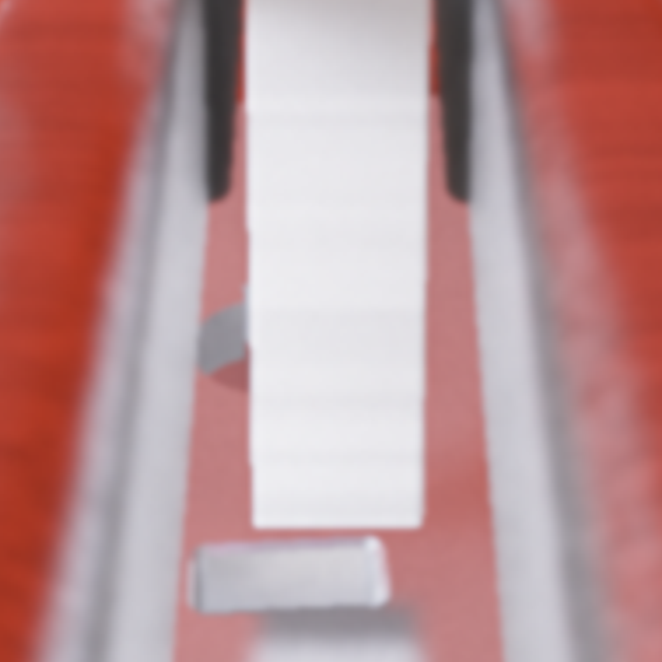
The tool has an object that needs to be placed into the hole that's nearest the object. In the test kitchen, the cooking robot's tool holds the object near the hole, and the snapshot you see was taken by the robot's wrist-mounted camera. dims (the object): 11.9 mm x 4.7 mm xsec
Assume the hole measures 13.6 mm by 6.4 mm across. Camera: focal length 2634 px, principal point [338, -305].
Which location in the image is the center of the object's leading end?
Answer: [338, 504]

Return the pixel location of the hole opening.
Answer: [287, 575]

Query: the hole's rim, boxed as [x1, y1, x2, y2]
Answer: [193, 541, 383, 610]

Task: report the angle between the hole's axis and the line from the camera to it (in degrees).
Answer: 49

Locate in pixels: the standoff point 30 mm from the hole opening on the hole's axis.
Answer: [284, 227]

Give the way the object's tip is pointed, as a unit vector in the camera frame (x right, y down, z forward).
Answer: [0.00, 0.92, 0.38]

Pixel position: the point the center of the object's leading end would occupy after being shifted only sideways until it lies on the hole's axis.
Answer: [286, 514]

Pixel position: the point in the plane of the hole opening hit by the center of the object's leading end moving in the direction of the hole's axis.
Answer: [338, 564]

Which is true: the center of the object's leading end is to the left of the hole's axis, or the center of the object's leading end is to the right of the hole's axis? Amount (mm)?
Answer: 4 mm right

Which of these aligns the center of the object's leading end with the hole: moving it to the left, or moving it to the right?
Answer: Left

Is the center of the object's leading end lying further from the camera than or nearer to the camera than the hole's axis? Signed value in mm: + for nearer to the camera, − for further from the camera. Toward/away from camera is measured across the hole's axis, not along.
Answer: -1

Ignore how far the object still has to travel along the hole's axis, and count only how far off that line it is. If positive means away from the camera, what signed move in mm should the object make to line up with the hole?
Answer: -1 mm

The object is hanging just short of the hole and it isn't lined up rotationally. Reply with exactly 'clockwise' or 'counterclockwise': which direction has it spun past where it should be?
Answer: clockwise

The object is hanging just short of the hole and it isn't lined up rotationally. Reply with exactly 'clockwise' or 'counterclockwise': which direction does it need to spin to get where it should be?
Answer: counterclockwise

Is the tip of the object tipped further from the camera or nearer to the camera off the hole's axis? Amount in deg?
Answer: 0 deg

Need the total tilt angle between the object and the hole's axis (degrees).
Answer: 0
